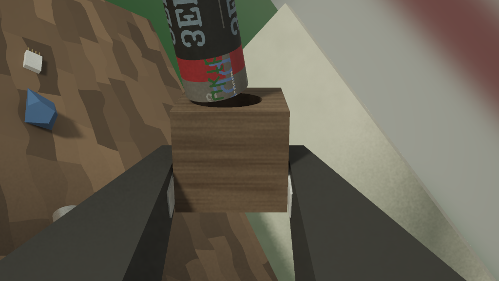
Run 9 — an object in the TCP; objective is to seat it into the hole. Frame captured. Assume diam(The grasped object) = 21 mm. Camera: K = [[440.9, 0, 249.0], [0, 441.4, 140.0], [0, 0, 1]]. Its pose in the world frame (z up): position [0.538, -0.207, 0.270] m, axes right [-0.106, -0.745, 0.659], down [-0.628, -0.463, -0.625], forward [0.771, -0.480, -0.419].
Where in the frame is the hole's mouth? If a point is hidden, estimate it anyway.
x=226, y=99

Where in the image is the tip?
x=216, y=89

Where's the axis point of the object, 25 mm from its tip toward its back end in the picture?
x=201, y=13

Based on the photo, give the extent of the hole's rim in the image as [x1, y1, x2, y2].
[190, 92, 262, 107]

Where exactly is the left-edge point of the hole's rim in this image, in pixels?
x=190, y=100

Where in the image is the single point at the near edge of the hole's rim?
x=227, y=107

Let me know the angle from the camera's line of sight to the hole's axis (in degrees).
78°

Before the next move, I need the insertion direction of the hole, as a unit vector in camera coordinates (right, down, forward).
[0.00, 0.96, 0.30]

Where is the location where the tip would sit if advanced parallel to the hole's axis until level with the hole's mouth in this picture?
x=217, y=99

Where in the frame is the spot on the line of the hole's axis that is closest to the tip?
x=226, y=88

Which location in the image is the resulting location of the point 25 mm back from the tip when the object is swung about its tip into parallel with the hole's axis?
x=215, y=10

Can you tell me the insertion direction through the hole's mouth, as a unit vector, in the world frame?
[-0.37, -0.58, -0.72]

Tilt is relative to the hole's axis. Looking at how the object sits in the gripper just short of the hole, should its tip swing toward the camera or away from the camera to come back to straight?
Its tip should swing 12° toward the camera.

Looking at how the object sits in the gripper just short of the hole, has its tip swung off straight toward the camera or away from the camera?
Its tip has swung 12° away from the camera.

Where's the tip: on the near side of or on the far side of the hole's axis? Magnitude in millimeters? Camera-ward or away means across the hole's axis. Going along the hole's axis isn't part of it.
0 mm

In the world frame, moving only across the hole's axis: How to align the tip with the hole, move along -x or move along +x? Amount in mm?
0 mm

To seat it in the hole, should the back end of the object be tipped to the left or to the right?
right

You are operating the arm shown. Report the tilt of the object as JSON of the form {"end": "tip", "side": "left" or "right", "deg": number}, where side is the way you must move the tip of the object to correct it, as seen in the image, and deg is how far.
{"end": "tip", "side": "left", "deg": 9}

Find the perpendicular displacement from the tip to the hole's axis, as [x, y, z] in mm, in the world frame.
[0.2, -2.5, 1.9]

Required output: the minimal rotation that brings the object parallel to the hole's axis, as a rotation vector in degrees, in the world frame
[9, 7, -10]
